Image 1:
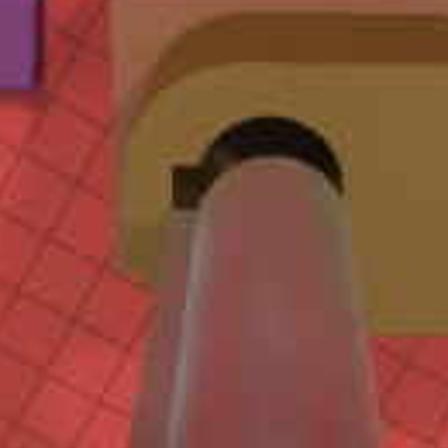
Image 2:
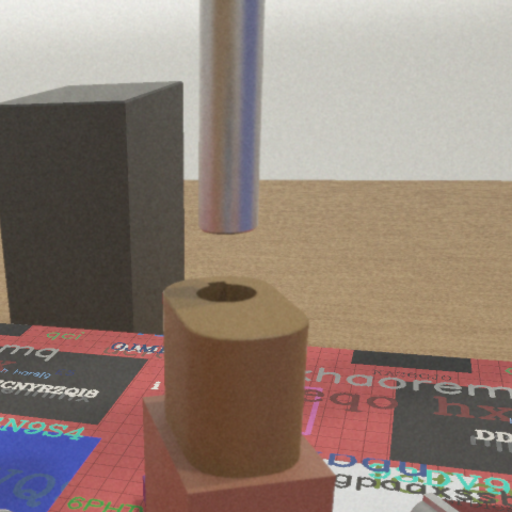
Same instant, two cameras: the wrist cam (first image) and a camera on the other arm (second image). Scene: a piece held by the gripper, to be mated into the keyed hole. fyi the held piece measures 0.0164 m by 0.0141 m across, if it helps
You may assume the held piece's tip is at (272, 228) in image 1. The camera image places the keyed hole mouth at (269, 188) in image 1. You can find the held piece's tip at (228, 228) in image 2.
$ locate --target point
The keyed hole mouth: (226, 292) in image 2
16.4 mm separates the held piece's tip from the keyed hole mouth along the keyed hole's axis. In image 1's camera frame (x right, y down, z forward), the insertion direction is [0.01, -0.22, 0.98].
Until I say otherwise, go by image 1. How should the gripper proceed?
It's lined up and straight, so guide it straight in.
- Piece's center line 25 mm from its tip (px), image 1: (273, 305)
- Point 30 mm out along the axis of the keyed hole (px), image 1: (270, 268)
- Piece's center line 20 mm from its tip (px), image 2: (229, 141)
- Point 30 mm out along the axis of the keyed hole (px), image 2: (228, 170)
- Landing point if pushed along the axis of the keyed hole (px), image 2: (226, 293)
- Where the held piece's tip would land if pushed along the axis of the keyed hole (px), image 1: (271, 188)
